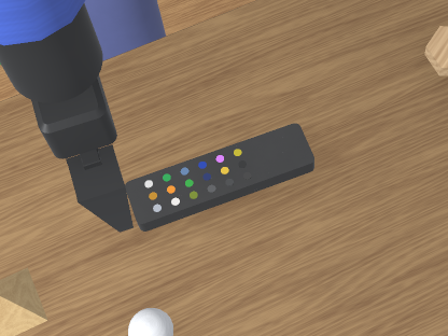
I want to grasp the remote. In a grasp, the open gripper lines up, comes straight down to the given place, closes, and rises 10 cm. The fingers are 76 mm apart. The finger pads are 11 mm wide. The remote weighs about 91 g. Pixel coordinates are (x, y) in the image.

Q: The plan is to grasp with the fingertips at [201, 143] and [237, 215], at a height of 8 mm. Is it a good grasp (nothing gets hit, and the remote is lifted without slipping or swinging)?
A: Yes
